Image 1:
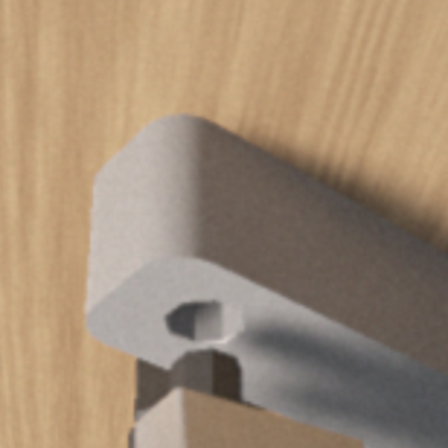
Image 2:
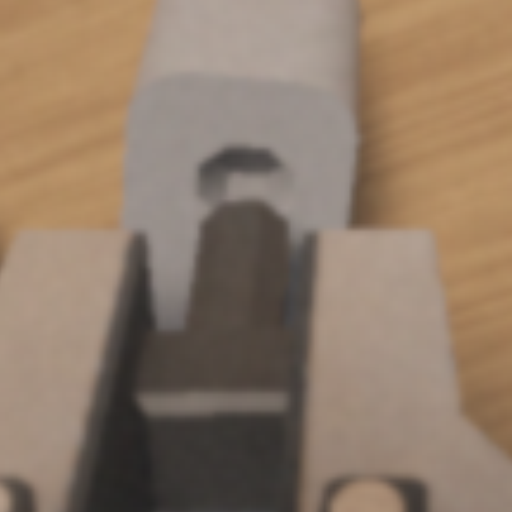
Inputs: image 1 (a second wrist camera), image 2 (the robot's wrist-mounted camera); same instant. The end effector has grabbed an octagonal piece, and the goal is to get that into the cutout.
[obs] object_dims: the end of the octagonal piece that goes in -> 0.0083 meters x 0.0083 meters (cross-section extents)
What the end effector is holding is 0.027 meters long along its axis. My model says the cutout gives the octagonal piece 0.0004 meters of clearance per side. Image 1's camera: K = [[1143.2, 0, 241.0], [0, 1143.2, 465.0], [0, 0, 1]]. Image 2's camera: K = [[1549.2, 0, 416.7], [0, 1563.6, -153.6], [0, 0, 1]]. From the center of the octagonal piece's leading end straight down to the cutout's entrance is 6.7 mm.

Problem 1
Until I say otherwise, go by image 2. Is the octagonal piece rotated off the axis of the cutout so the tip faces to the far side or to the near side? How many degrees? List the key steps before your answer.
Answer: Tip at (246, 233)
20 mm back along its center line: (227, 392)
If it were straight, that would be at (225, 395)
The difference has a component of 3.4 px to the near side
At about 8.99 px/mm, that's 3.4 / 8.99 = 0.4 mm
Its back end leans asin(0.4 / 20) = 1° that way, so its tip points to the far side
Answer: far side, 1°
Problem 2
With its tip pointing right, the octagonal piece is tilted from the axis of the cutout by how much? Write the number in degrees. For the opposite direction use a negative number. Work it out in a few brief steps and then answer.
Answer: Tip at (246, 233)
20 mm back along its center line: (227, 392)
If it were straight, that would be at (225, 395)
The difference has a component of 2.1 px right
At about 12.12 px/mm, that's 2.1 / 12.12 = 0.2 mm
Its back end leans asin(0.2 / 20) = 1° that way, so its tip points left
Answer: -1
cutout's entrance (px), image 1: (204, 323)
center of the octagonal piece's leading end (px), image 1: (207, 366)
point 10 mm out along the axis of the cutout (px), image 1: (203, 392)
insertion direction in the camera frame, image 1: [-0.01, -0.89, 0.45]
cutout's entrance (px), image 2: (244, 186)
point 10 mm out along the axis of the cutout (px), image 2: (235, 256)
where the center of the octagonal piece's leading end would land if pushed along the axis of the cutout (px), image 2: (252, 187)
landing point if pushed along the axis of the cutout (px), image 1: (207, 320)
